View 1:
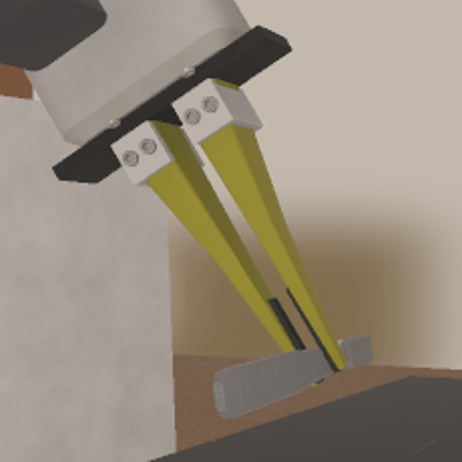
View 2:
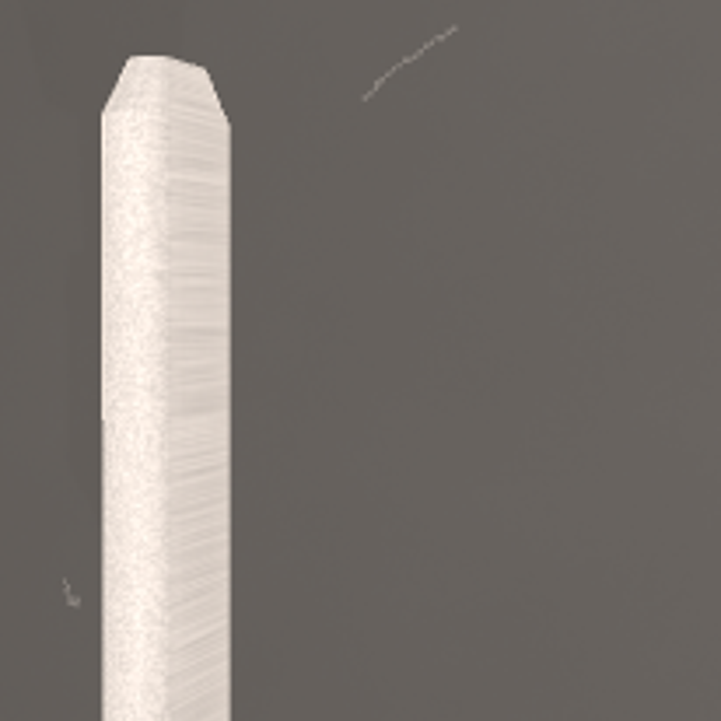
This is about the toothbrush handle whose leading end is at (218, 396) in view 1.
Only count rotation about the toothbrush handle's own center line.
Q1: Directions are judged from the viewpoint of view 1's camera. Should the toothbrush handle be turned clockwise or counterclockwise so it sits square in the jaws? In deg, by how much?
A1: counterclockwise, 24°
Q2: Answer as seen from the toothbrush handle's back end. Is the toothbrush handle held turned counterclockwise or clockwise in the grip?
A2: counterclockwise
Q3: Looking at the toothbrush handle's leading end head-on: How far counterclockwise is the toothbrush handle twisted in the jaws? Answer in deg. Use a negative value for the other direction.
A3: -24
